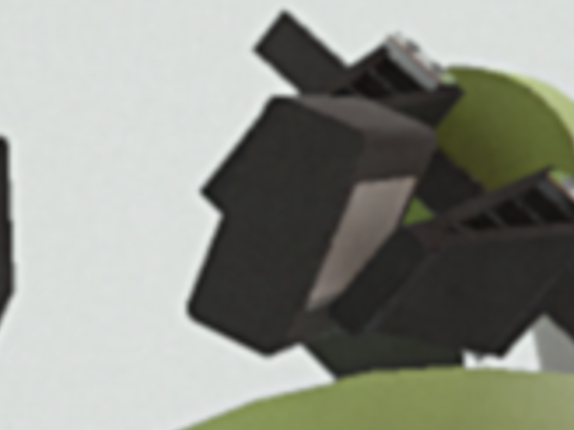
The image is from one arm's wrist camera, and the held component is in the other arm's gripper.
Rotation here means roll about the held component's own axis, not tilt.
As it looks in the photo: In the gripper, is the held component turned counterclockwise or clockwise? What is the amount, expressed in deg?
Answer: 18 degrees counterclockwise
